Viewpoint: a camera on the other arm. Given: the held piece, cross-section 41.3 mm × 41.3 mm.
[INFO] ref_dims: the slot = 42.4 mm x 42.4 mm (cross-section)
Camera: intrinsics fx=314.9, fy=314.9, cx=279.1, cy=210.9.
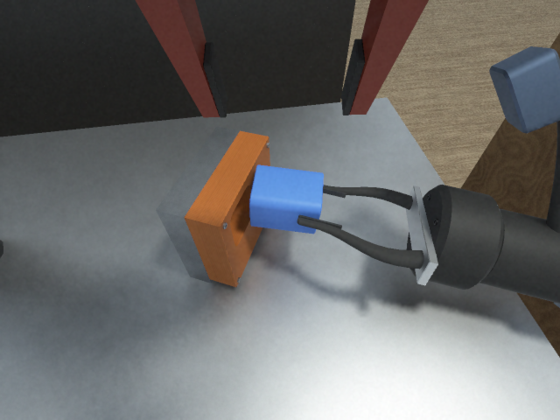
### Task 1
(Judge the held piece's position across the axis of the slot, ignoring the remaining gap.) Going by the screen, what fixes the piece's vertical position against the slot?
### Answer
Bring it lower
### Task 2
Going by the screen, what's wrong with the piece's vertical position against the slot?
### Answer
It's high
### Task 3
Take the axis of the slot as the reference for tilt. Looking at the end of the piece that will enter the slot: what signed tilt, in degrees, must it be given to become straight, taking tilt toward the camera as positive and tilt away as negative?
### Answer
-11°
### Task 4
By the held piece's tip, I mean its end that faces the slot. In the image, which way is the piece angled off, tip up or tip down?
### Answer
Tip down
